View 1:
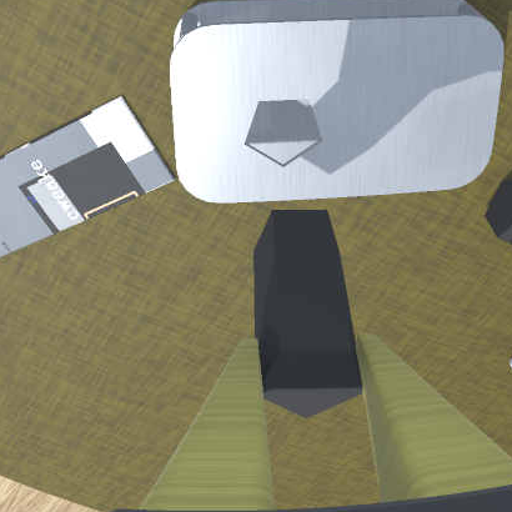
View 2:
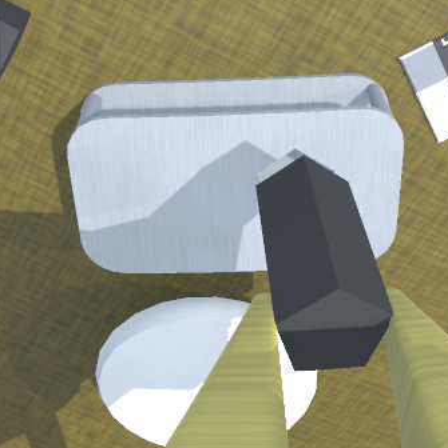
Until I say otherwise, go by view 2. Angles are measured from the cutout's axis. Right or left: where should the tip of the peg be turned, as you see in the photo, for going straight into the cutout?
right
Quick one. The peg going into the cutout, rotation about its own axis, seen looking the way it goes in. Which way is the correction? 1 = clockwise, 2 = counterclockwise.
2
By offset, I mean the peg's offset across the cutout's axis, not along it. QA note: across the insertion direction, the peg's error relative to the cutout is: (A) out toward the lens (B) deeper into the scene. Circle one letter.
A
